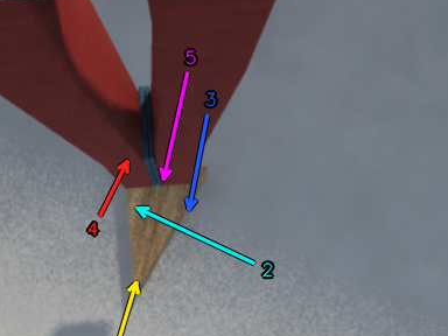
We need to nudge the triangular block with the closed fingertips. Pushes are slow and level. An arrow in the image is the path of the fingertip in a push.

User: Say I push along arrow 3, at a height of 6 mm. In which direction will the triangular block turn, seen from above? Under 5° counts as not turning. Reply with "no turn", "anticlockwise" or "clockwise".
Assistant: clockwise
